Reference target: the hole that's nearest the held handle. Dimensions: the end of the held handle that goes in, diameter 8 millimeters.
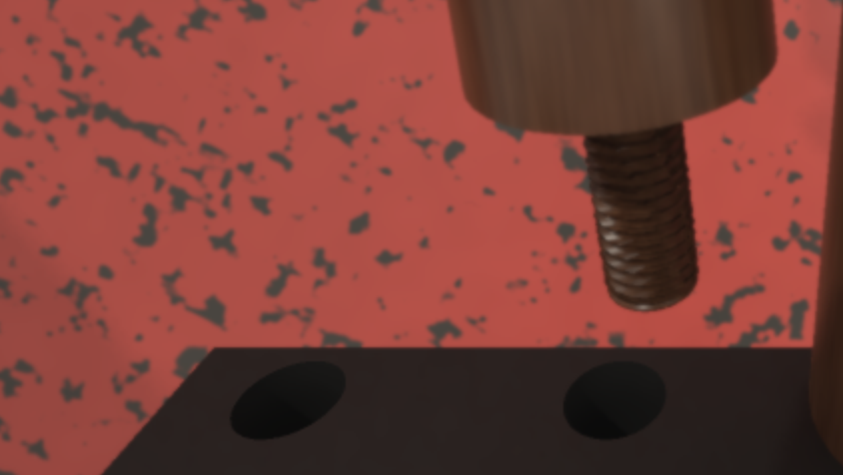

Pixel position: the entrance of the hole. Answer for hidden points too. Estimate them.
(615, 398)
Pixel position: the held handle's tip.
(653, 282)
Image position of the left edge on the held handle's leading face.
(607, 289)
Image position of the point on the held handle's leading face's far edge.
(649, 254)
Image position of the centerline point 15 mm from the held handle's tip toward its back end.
(632, 126)
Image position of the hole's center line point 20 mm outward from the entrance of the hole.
(595, 200)
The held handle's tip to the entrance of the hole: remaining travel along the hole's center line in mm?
9.9 mm
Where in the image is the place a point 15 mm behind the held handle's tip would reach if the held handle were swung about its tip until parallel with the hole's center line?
(642, 124)
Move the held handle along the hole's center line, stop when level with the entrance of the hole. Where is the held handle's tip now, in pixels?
(659, 371)
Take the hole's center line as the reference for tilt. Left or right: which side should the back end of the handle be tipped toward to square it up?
Right
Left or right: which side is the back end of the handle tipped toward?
Left
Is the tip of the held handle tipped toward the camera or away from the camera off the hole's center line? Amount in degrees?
Away, 1 degree
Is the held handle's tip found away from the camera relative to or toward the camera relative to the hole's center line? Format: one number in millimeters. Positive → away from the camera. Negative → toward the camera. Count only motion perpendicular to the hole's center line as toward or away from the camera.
2.2
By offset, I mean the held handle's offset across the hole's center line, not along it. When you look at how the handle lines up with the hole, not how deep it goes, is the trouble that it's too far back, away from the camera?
Yes
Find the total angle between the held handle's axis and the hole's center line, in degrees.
3 degrees
